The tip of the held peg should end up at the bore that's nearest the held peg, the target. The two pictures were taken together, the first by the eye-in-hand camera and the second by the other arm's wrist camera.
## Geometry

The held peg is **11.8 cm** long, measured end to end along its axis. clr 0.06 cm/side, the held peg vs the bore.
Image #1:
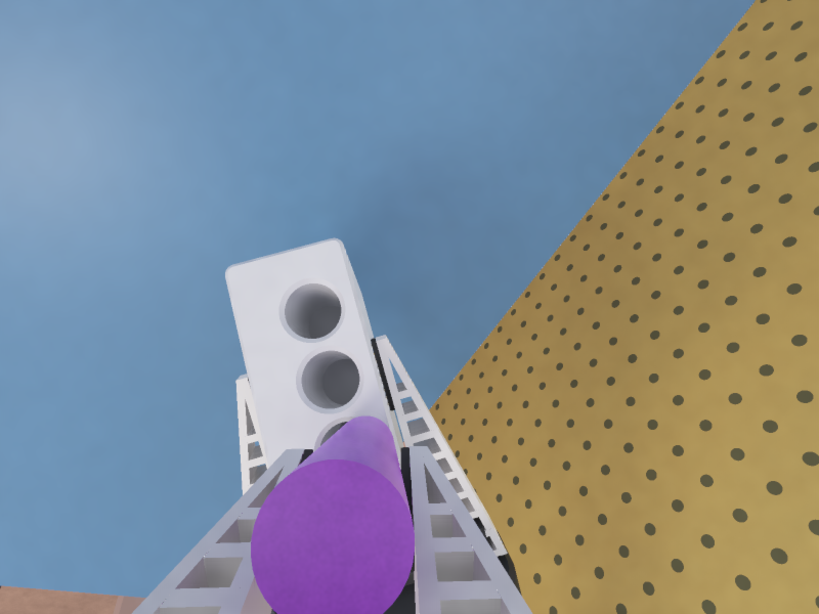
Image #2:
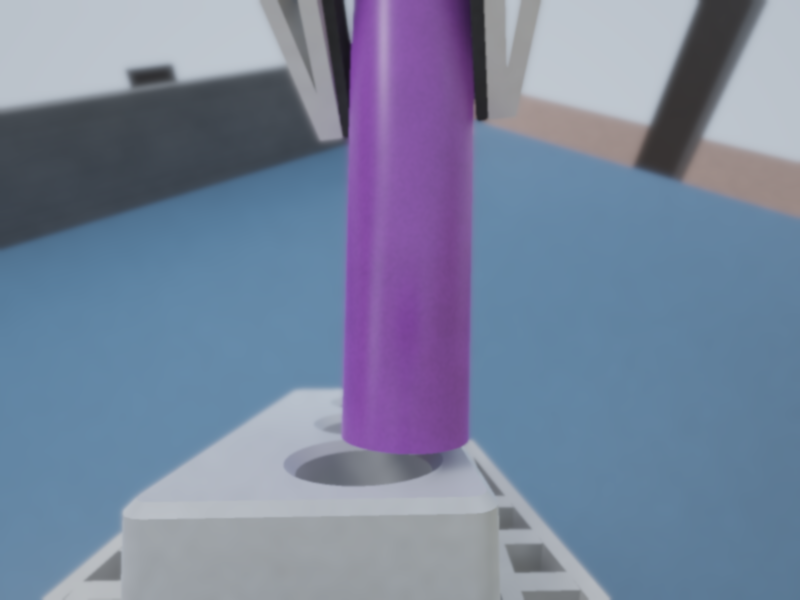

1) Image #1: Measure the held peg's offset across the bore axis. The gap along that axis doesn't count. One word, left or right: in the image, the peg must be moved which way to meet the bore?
left
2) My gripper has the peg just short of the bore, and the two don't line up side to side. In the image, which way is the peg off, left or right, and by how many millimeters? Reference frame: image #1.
Right, 7.0 mm
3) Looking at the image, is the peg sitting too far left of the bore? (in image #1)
No
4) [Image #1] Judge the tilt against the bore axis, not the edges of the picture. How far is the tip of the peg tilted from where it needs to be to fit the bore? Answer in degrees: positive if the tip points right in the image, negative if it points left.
-2°
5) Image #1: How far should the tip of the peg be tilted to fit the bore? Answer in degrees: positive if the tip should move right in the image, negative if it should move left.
+2°
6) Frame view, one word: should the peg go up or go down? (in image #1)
down
